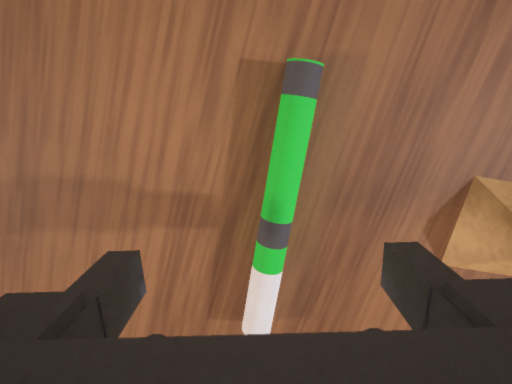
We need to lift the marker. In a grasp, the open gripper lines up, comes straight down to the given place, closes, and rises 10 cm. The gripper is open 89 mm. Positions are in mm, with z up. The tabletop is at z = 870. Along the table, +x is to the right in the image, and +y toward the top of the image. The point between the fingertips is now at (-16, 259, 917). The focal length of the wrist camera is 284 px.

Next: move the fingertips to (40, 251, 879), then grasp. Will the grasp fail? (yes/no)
yes

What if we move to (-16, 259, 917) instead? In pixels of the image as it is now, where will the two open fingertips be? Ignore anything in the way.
(142, 271) and (381, 263)
